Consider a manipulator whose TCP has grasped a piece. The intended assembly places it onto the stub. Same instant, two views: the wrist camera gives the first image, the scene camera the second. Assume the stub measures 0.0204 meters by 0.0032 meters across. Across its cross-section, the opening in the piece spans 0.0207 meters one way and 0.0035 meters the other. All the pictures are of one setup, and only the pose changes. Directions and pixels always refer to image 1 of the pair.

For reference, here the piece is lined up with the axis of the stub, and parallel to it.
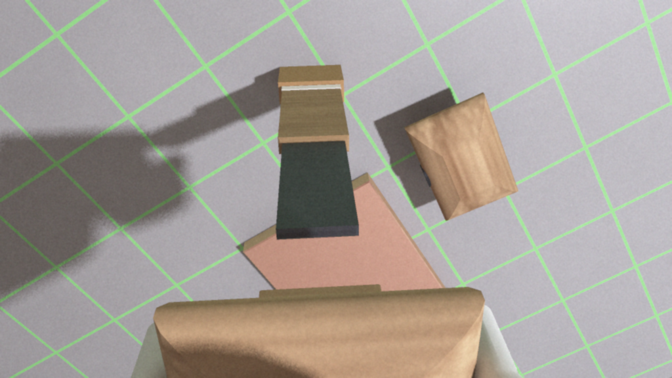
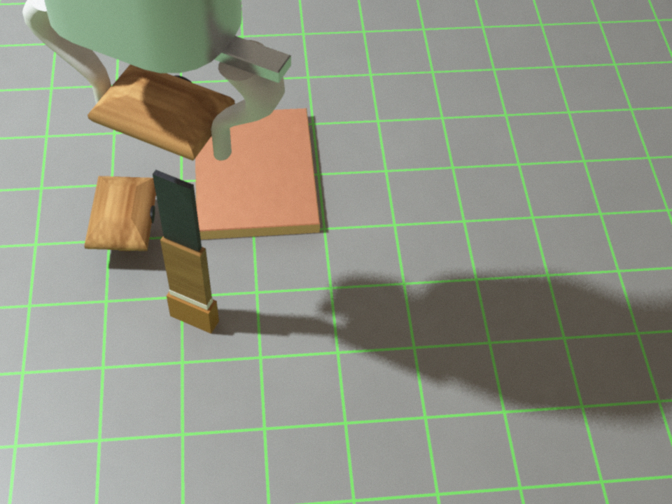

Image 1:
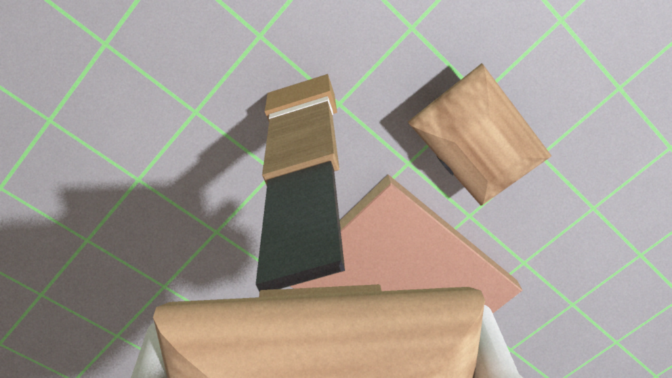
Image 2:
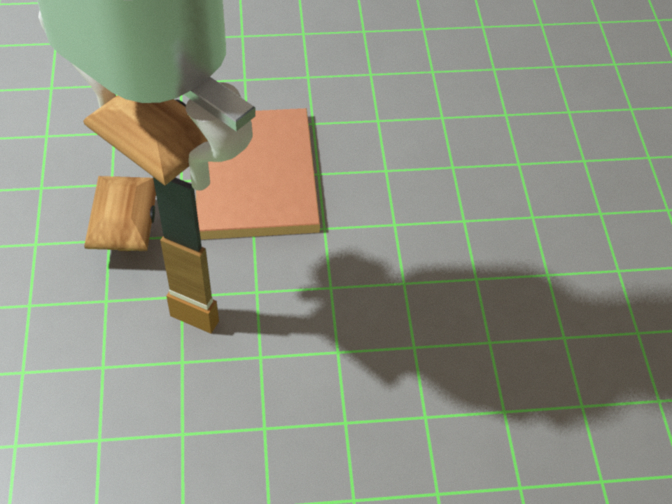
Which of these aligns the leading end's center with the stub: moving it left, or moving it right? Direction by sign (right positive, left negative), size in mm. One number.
-4.3
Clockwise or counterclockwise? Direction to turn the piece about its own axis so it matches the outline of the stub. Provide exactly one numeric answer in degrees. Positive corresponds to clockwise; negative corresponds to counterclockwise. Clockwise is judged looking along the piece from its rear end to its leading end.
-16
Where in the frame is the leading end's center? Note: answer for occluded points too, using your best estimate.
(320,300)
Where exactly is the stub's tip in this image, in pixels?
(300,279)
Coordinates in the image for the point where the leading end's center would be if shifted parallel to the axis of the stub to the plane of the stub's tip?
(319,268)

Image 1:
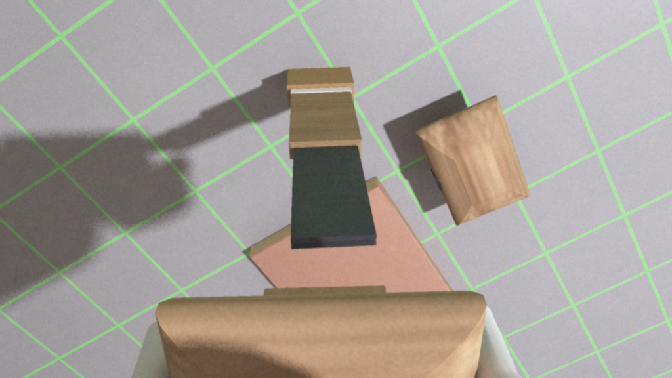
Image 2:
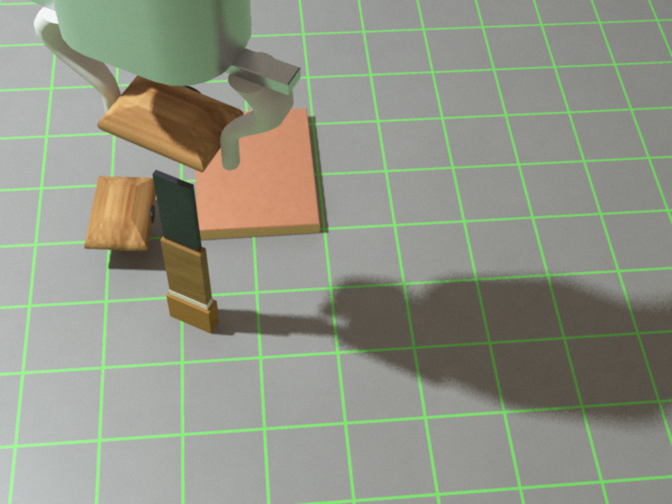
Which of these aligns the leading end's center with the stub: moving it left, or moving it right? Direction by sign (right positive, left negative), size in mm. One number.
2.8
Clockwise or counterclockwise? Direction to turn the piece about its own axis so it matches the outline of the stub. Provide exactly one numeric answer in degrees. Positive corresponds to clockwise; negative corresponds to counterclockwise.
0
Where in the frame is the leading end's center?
(325,300)
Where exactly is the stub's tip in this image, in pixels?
(334,243)
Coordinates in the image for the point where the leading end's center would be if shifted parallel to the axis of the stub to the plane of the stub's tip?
(322,246)

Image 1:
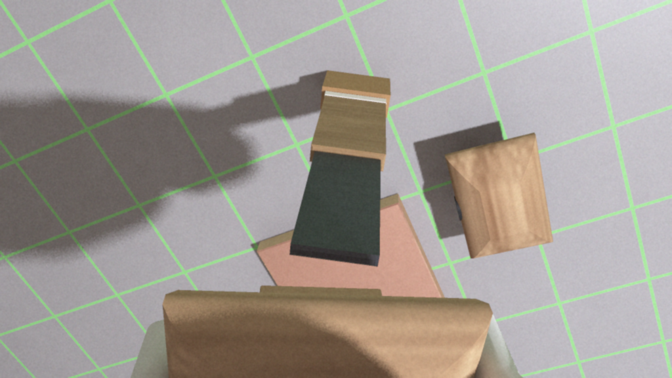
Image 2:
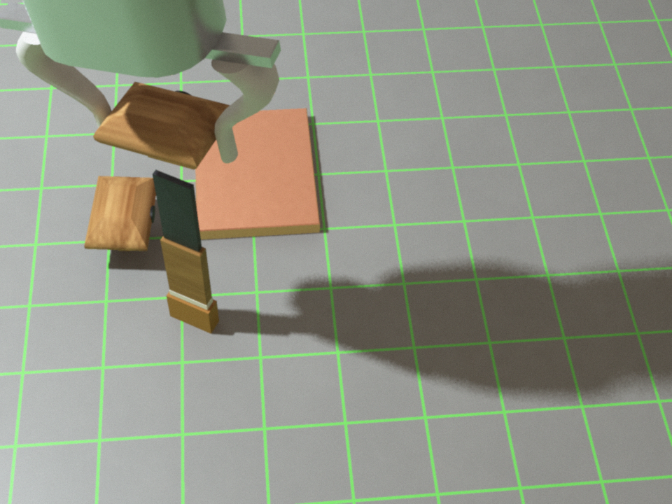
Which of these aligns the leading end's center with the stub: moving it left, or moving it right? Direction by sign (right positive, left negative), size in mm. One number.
1.6
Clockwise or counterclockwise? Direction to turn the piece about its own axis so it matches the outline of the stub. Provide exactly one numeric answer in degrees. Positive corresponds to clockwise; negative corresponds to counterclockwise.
2
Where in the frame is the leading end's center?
(320,300)
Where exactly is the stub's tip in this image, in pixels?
(334,257)
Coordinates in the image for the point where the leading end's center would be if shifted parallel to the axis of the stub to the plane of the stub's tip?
(326,262)

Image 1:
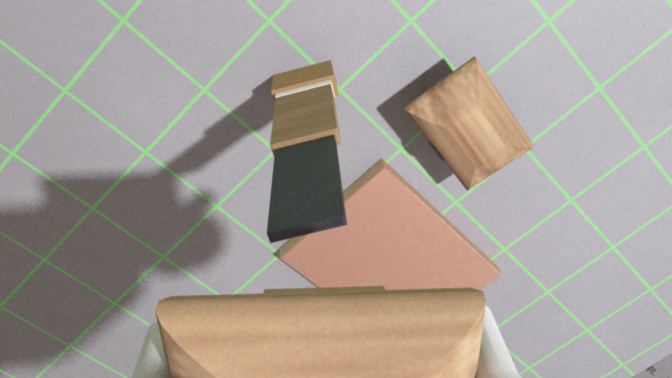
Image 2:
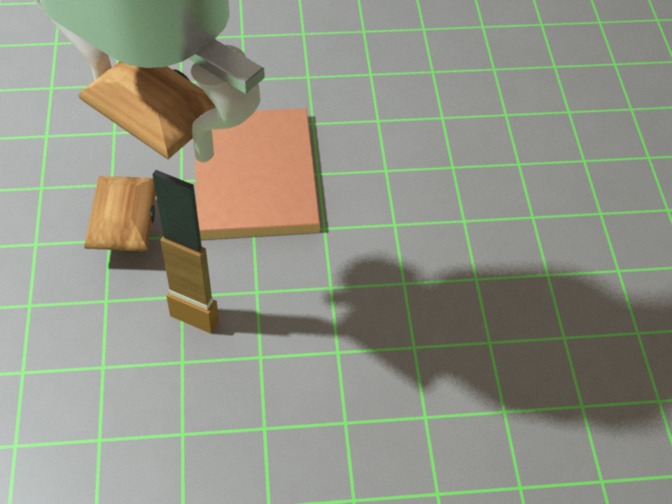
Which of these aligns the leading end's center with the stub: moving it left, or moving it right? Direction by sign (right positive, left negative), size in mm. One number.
-3.5
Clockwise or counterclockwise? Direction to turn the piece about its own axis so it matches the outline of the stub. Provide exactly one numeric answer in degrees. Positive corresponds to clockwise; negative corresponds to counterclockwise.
-13
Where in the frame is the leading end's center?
(324,300)
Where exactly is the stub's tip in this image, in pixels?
(306,230)
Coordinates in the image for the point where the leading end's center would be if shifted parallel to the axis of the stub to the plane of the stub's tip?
(320,224)

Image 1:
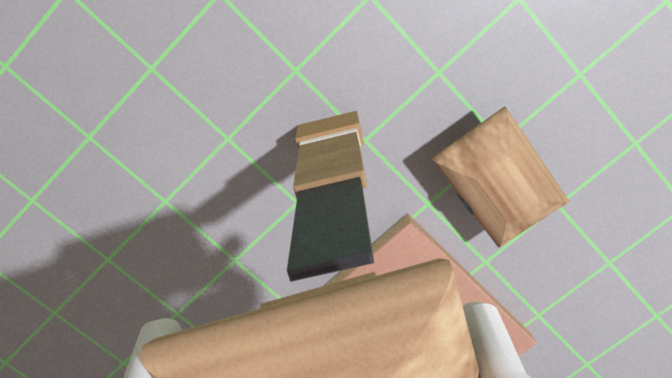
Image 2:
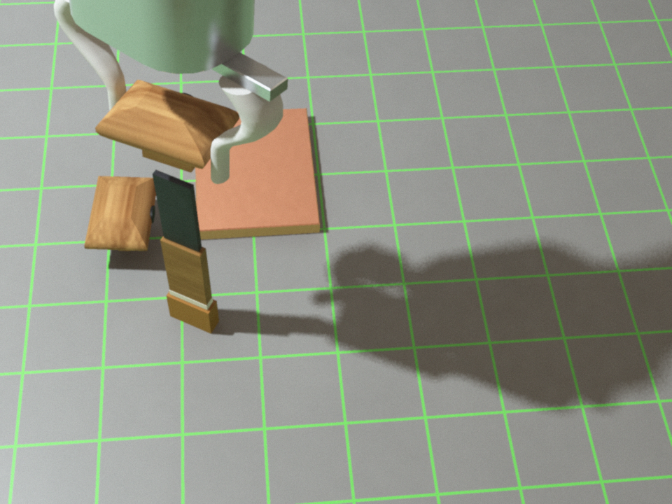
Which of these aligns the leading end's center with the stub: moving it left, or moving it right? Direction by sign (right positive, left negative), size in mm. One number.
1.7
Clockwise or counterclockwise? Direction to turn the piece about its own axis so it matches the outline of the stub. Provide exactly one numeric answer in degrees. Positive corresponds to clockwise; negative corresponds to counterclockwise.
4
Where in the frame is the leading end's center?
(322,300)
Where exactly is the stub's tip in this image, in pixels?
(330,268)
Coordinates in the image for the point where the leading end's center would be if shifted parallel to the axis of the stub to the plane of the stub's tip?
(323,264)
